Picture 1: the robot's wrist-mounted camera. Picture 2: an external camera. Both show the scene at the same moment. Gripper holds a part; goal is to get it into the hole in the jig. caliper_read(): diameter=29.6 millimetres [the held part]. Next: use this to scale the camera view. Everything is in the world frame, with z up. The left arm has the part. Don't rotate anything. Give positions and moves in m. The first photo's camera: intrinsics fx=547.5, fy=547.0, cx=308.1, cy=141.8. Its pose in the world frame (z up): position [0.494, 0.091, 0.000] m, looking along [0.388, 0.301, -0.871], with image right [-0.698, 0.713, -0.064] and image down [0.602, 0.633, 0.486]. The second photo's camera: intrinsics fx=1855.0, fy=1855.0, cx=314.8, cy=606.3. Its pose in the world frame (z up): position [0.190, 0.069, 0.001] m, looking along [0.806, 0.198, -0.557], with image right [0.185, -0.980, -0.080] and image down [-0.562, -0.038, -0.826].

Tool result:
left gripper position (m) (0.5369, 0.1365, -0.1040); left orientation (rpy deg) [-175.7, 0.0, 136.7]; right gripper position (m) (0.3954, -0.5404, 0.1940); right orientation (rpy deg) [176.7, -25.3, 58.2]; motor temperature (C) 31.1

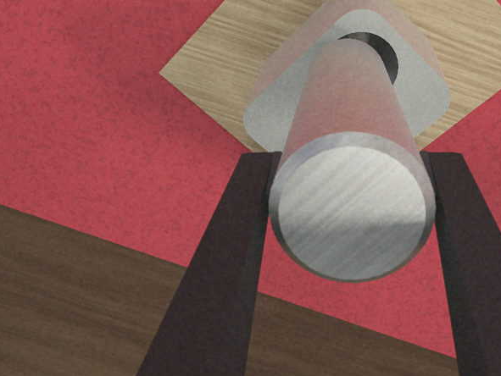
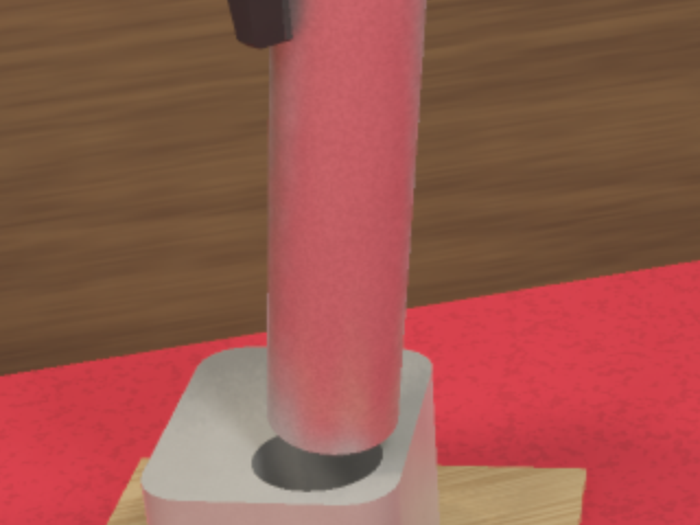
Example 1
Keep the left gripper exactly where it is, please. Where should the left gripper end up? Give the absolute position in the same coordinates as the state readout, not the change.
(0.5369, 0.1365, -0.1040)
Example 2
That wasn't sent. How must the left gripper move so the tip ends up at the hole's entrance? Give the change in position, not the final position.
(-0.0041, 0.0034, -0.0074)
